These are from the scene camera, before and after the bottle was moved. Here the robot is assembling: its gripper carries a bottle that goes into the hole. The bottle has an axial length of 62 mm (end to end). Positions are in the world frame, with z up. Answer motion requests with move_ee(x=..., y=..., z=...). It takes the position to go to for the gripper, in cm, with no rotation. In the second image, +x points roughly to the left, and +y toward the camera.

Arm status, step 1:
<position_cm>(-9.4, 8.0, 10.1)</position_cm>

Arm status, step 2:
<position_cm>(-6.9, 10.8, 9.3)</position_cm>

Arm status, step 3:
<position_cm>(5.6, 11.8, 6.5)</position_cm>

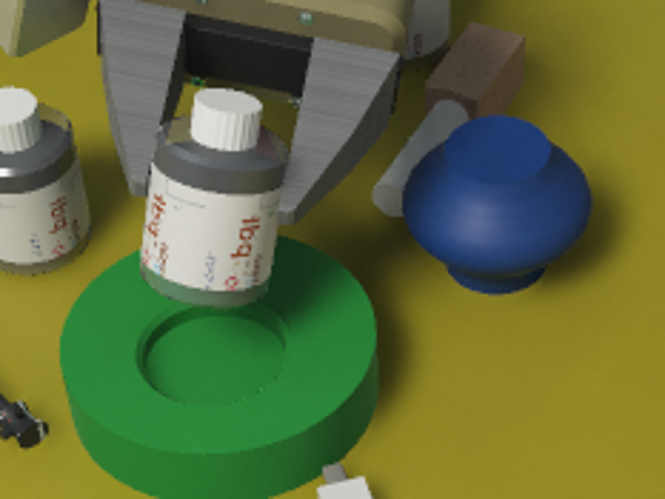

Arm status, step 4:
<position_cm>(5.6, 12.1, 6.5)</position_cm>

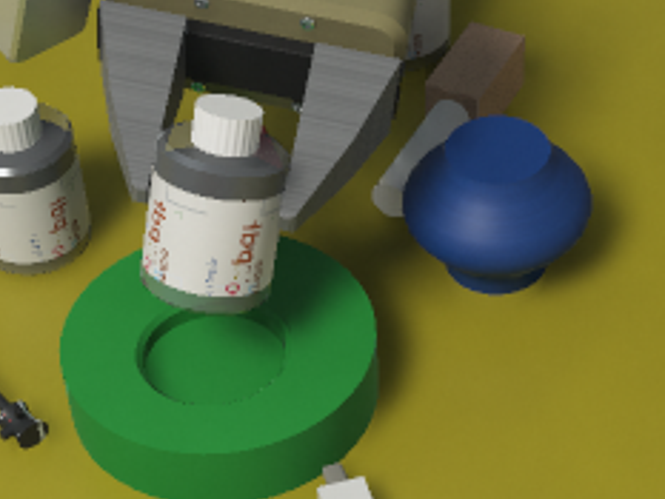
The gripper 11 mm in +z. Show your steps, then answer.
Now at (5.6, 12.1, 6.5)
Move by (0.0, 0.0, 1.1)
x: 5.6 + 0.0 = 5.6
y: 12.1 + 0.0 = 12.1
z: 6.5 + 1.1 = 7.6
So: move_ee(x=5.6, y=12.1, z=7.6)
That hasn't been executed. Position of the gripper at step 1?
(-9.4, 8.0, 10.1)
